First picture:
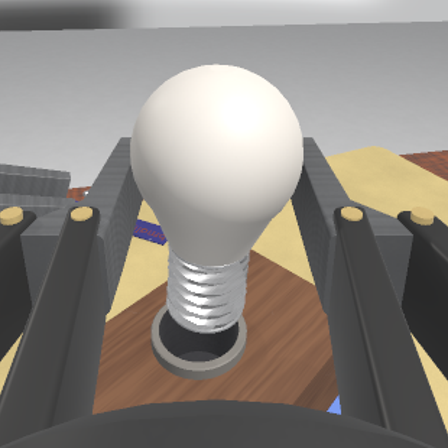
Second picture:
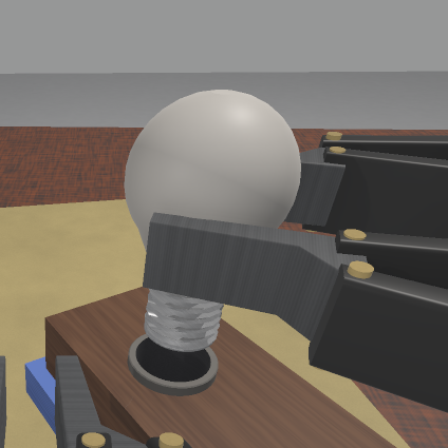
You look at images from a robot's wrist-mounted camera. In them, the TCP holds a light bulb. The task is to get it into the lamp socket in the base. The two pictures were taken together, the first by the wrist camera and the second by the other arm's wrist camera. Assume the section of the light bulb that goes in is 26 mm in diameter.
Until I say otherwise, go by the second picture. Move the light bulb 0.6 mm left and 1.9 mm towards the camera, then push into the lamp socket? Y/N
No. Swing the light bulb's rear end 2 deg towards the camera, pivoting on its bottom. Then make that move, and slide it straight in.

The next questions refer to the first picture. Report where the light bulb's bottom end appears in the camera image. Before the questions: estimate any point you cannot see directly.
[205, 303]

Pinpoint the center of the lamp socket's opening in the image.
[199, 327]

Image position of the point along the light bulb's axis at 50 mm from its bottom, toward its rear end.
[215, 168]

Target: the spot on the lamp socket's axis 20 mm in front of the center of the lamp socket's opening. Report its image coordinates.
[199, 279]

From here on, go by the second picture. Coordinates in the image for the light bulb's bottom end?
[179, 331]

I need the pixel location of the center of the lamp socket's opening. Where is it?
[172, 356]

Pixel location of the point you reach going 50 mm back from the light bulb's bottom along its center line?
[204, 198]

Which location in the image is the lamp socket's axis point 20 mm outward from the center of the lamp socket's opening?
[180, 313]

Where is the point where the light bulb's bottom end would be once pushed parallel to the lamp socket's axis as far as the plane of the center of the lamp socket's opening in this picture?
[175, 353]

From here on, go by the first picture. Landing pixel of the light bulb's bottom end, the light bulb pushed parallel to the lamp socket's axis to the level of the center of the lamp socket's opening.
[204, 328]
